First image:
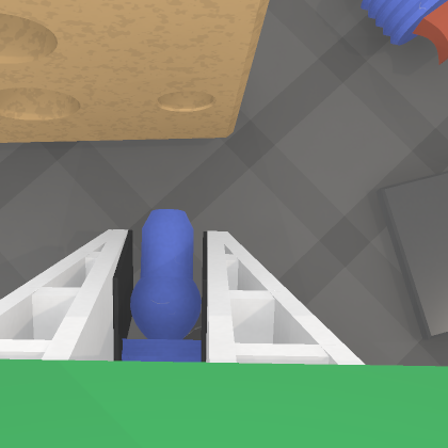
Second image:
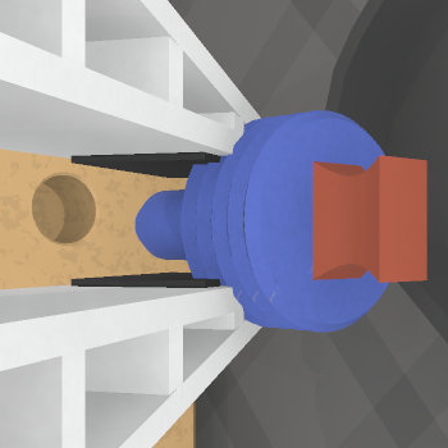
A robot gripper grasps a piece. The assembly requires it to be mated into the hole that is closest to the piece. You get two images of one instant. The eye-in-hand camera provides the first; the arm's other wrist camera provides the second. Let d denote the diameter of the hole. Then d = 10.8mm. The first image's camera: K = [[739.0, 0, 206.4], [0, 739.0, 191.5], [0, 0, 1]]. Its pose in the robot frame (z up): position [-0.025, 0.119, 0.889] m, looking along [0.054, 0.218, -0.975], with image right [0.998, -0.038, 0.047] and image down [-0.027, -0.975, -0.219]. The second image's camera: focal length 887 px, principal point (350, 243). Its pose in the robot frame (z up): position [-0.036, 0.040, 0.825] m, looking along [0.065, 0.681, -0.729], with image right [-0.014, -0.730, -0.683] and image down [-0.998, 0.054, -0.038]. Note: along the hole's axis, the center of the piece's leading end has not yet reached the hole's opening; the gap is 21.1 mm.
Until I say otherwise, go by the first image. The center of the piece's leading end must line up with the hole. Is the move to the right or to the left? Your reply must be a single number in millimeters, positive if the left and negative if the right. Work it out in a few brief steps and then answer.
Tip at (168, 212), hole at (185, 101)
Gap along the axis ≈ 21.1 mm
Pushed straight in, it lands at (165, 105)
Its miss has a component of 20.6 px to the left
Scale that way ≈ 5.2 px/mm
Offset = 20.6 / 5.2 = 4.0 mm
=> -4.0
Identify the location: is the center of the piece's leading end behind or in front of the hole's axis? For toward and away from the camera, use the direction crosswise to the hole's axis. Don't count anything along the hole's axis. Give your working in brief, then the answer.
The first image: tip at (168, 212), hole at (185, 101)
The second image: tip at (153, 225), hole at (66, 209)
Let g be the gap along the axis, d the offset away from the first image's camera, and s the offset to the right in the first image
s ≈ -4.0 mm
In the first image it looks 20.4 mm out along the axis: 0.94 g + 0.34 d = 20.4
In the second image it looks 11.2 mm out along the axis: 0.49 g + 0.85 d + 0.17 s = 11.2
Solving: g = 21.0 mm, d = 1.9 mm
=> behind
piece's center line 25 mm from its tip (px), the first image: (164, 348)
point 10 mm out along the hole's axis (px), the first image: (187, 152)
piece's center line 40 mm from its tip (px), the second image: (364, 220)
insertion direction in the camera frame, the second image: [-0.73, 0.05, 0.68]
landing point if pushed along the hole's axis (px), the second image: (76, 234)
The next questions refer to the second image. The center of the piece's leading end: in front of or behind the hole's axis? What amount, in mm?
behind, 1.0 mm
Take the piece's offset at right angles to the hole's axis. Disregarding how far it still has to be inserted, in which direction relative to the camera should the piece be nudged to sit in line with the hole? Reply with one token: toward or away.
toward
